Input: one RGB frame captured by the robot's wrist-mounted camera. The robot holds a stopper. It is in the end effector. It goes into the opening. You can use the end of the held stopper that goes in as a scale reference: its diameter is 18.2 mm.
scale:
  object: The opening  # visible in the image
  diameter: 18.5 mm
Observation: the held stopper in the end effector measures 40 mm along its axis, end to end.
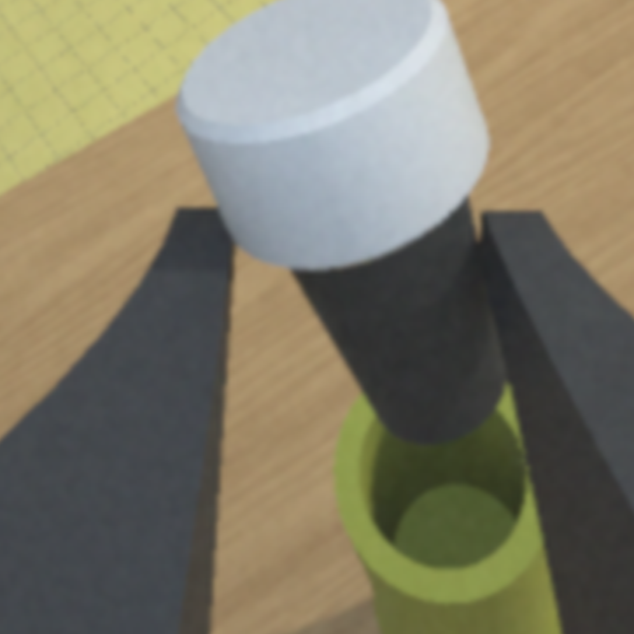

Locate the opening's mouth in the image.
(441, 470)

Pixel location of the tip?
(439, 383)

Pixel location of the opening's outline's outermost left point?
(359, 484)

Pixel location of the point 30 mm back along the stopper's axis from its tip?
(340, 133)

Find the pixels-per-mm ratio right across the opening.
9.0

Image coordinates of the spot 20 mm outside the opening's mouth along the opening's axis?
(427, 405)

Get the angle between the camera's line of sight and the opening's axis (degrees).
16°

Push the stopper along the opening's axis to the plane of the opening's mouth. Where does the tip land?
(451, 448)

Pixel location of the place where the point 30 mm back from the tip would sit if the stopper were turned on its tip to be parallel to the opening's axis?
(412, 241)

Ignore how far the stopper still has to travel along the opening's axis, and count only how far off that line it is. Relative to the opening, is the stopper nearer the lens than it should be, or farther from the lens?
Farther

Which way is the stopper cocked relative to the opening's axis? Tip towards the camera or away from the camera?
Towards

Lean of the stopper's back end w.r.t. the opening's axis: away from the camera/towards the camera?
Away

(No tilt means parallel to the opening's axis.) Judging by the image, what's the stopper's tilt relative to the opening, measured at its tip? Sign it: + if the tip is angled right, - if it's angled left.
9°

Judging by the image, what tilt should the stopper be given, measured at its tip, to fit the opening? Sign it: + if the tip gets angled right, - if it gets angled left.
-9°
